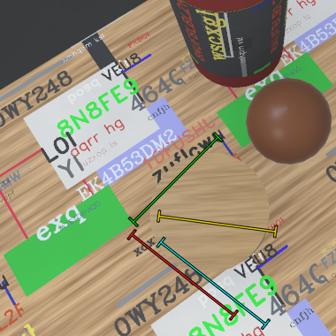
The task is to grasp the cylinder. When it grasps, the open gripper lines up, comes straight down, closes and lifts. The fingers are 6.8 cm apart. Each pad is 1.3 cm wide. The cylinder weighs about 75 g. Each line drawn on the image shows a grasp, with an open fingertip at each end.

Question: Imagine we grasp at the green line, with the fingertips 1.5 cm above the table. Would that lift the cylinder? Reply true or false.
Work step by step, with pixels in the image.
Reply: Open fingertips: (133, 221) and (218, 137)
Way in: clear.
The fingers overlap it by 3.4 cm from their tips.
They only catch its edge, so the first finger pushes it aside.
Answer: false
